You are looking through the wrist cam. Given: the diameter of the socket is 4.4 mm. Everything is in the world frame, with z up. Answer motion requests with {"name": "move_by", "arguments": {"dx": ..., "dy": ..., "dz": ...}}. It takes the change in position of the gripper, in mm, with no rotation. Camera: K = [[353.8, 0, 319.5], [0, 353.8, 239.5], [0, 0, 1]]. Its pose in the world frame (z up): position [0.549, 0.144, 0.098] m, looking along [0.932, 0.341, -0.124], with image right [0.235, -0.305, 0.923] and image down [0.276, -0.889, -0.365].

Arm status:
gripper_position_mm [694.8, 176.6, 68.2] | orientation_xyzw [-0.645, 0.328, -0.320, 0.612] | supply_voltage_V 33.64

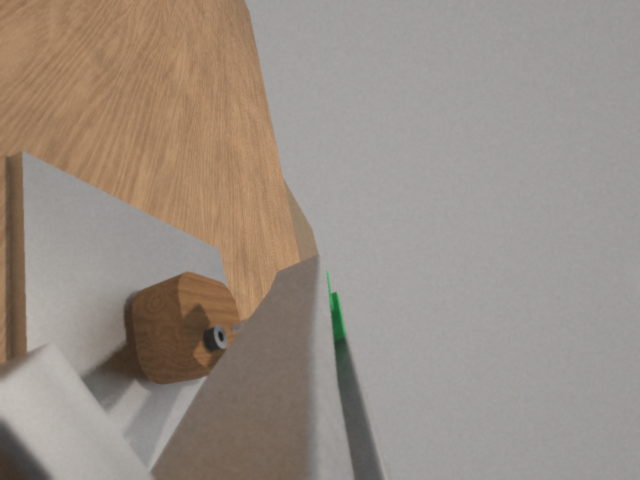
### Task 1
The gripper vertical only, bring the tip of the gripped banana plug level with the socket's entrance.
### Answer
{"name": "move_by", "arguments": {"dx": 0.0, "dy": 0.0, "dz": -1.3}}
